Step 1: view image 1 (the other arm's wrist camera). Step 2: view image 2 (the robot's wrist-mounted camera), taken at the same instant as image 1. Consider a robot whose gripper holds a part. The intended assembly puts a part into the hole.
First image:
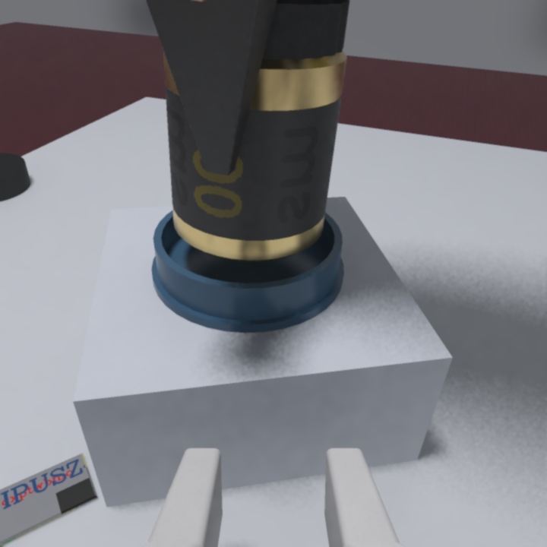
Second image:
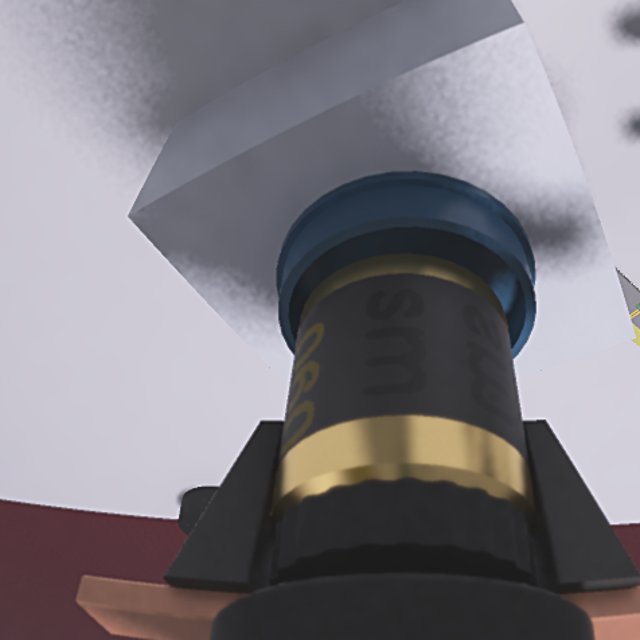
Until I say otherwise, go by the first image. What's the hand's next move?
It's lined up and straight, so guide it straight in.
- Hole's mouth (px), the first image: (248, 232)
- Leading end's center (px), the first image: (248, 224)
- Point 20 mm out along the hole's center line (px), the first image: (248, 180)
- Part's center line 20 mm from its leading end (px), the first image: (250, 171)
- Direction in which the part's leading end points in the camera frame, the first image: [-0.06, 0.82, 0.57]
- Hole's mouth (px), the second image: (407, 322)
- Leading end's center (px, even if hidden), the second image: (403, 330)
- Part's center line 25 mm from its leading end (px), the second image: (403, 407)
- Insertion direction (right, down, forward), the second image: [0.00, -0.71, 0.70]
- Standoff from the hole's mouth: 0.24 cm
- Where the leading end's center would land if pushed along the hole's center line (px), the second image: (403, 323)
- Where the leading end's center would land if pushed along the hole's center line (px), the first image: (248, 230)
